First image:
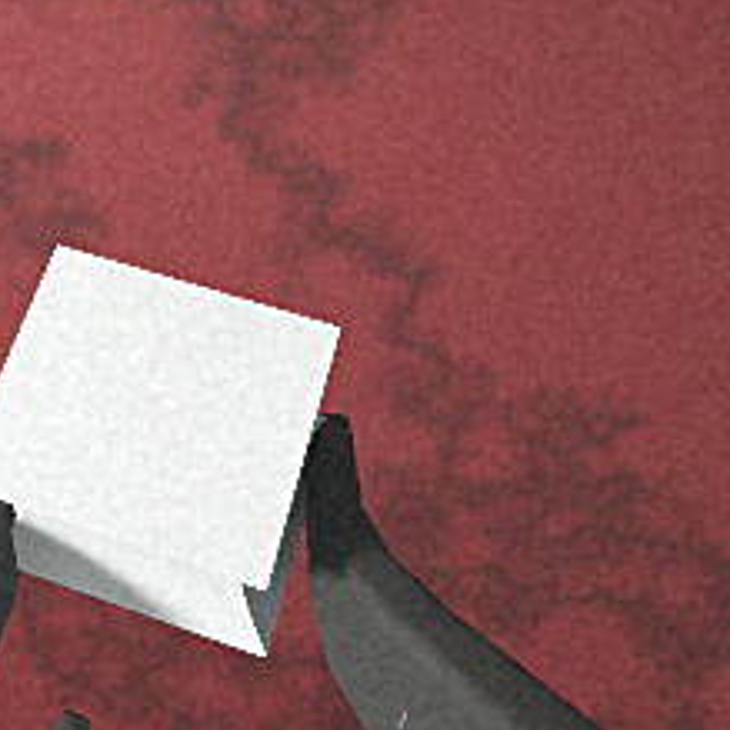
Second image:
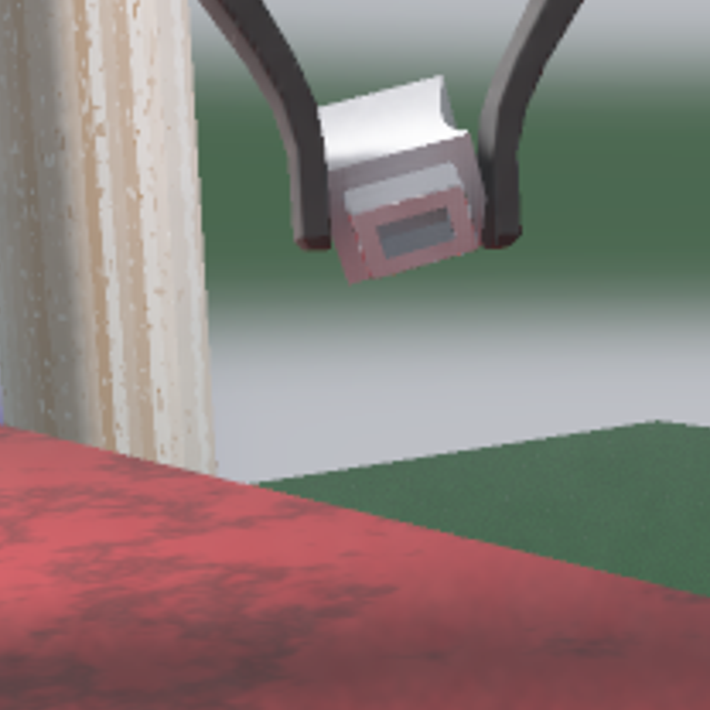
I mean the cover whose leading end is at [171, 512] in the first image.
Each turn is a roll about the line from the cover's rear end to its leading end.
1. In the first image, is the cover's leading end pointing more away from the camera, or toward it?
Away
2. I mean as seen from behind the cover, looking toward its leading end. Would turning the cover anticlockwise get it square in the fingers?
Yes
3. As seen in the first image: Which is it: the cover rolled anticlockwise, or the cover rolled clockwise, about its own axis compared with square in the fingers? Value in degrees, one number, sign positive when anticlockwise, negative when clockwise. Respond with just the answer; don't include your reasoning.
-19
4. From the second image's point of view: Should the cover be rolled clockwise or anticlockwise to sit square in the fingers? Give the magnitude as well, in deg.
19° clockwise
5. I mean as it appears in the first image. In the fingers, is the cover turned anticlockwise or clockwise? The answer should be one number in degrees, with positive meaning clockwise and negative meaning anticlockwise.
+19
